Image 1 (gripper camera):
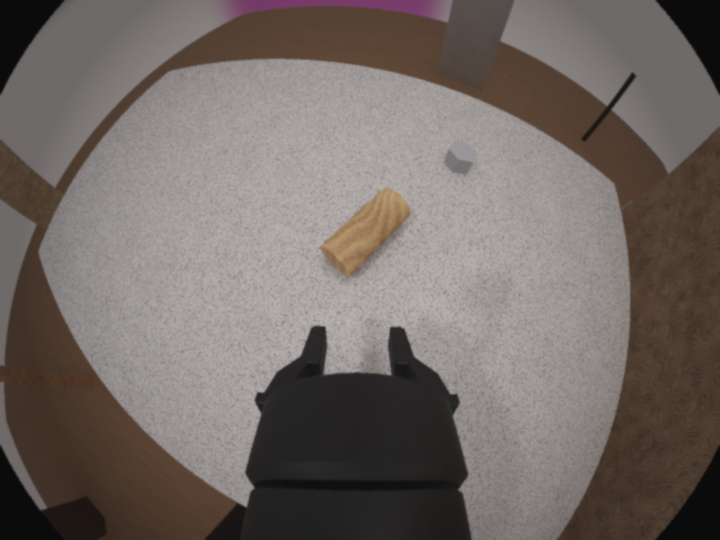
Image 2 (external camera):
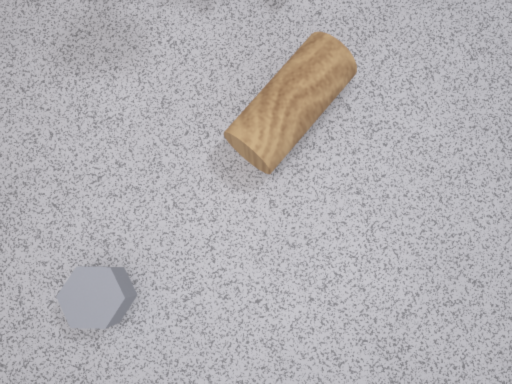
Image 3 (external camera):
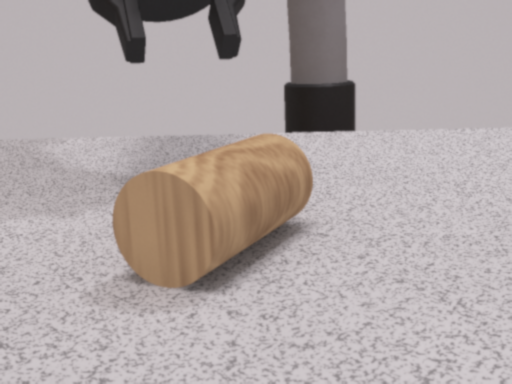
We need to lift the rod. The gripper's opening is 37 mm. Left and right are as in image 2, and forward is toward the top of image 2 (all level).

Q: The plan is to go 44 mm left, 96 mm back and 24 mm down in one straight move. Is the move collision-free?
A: Yes.
